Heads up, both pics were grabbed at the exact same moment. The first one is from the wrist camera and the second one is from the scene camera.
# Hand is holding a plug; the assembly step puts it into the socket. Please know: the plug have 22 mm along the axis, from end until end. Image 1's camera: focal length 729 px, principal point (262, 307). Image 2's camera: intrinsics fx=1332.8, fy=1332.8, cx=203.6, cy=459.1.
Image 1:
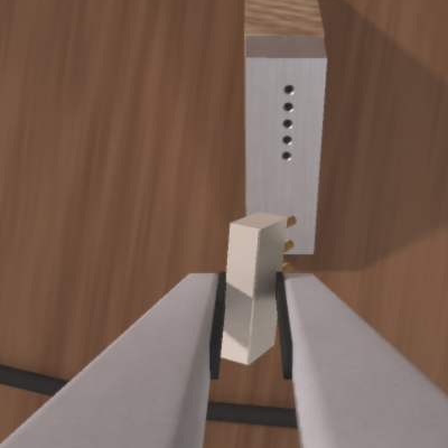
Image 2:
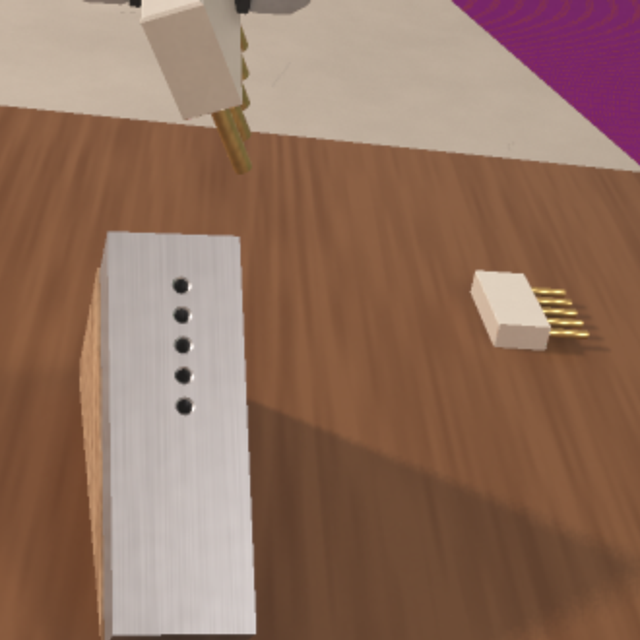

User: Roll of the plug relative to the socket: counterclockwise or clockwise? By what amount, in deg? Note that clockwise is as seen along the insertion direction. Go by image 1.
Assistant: 0 degrees
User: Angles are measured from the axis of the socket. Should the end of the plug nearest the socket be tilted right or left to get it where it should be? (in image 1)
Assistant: left
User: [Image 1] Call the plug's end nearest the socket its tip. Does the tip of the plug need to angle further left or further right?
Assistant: Further left
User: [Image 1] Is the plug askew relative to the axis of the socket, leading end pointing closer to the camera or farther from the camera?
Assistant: farther
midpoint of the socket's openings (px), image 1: (287, 124)
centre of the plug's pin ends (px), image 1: (287, 267)
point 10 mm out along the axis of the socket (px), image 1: (289, 141)
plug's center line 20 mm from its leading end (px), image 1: (244, 293)
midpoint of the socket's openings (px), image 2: (183, 345)
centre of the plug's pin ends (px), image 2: (241, 105)
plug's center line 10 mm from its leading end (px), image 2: (212, 31)
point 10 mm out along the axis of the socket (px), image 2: (192, 321)
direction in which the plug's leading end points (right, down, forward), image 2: [0.32, 0.56, 0.76]
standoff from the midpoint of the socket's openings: 68 mm
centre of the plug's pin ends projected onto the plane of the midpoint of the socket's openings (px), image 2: (164, 330)
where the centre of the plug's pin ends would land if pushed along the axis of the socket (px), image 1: (277, 116)
